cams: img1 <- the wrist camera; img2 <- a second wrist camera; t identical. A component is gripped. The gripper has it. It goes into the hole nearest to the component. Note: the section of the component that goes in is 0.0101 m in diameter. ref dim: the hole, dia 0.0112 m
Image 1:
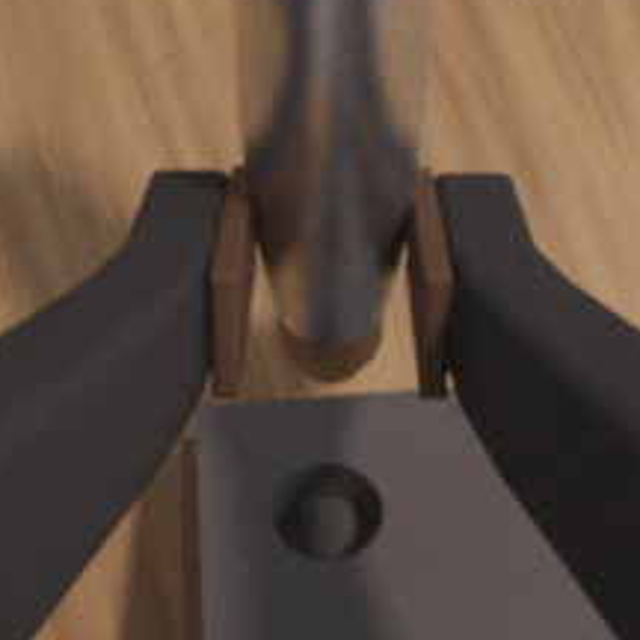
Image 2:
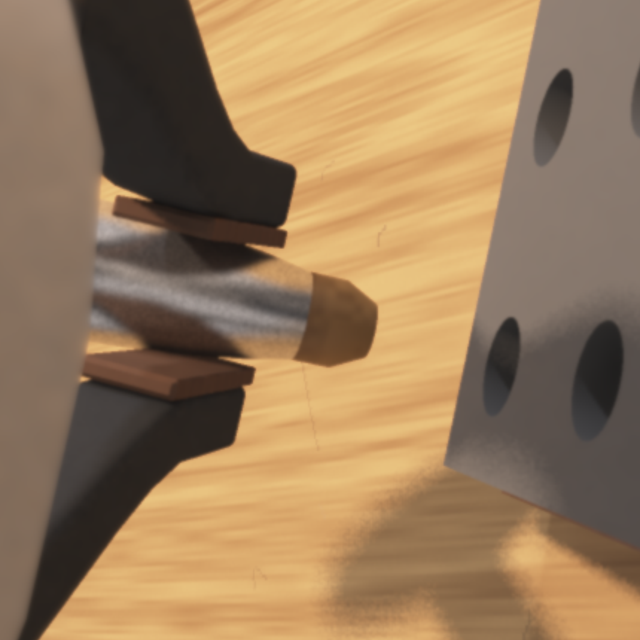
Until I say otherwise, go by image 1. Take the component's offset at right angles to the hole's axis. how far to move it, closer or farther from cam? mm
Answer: closer, 8.5 mm

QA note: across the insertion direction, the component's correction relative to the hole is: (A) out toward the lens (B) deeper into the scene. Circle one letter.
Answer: A
